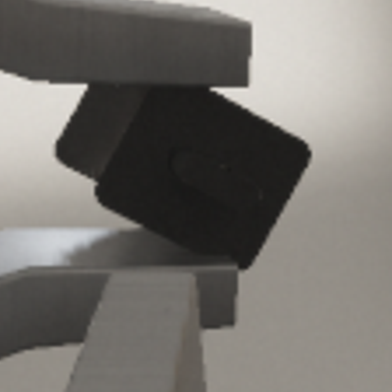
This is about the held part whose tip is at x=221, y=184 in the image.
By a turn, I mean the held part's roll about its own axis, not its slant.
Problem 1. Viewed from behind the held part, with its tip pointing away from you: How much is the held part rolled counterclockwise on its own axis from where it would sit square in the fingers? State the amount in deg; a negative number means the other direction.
26.9
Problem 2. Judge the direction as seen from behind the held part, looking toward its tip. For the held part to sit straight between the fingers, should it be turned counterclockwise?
No
